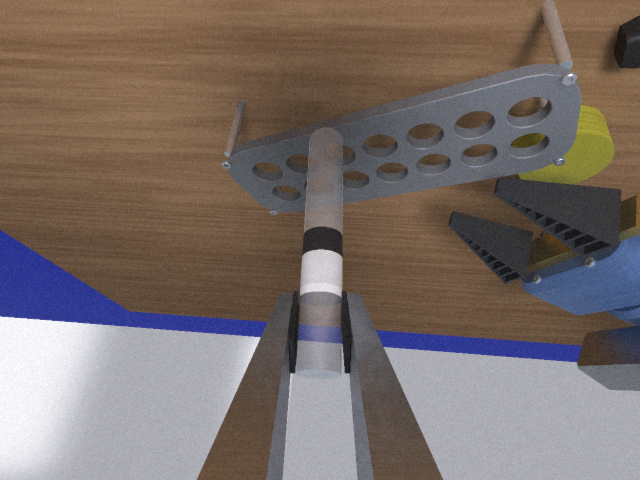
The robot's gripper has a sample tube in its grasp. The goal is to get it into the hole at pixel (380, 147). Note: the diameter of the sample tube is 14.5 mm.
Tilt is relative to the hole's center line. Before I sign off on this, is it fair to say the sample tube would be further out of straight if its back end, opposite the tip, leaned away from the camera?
No
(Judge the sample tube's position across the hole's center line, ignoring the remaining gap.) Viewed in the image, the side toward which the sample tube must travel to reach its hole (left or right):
Right
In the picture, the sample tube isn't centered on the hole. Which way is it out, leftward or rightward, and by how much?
Leftward, 24.6 mm
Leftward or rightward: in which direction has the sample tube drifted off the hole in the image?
Leftward
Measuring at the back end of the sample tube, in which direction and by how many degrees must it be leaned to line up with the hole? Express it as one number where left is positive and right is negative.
+3°
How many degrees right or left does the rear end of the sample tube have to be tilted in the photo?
3° left.
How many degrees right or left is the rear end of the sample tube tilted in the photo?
3° right.
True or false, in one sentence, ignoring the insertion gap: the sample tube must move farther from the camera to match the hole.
True, it must move farther from the camera.
